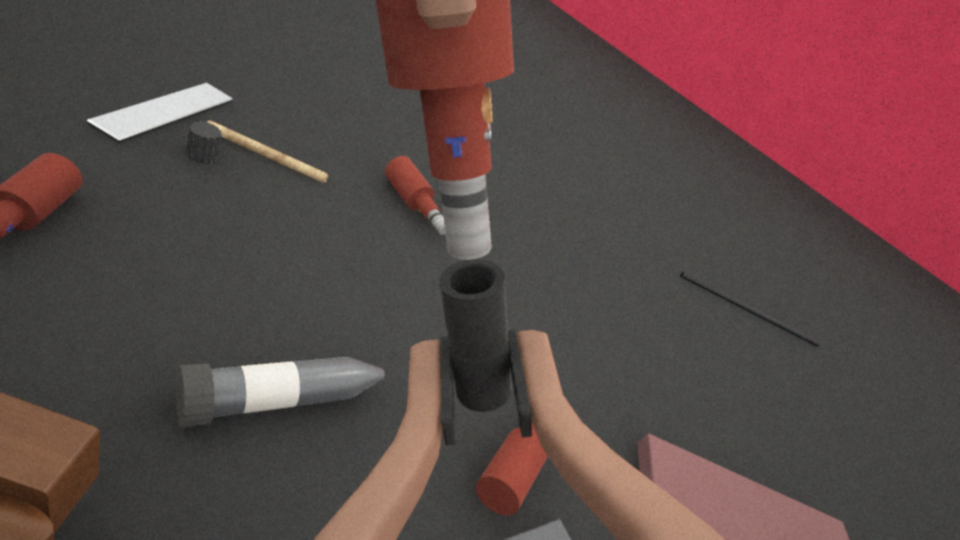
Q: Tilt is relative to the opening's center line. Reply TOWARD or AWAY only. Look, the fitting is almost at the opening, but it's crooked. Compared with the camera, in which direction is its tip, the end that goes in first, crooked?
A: TOWARD
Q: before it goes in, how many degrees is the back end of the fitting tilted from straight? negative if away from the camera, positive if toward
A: -9°
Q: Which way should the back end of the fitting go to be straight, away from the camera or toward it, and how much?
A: Toward the camera, 9 degrees.
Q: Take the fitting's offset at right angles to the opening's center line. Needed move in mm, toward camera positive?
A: -3 mm
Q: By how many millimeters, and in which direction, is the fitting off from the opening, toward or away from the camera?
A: 3 mm toward the camera
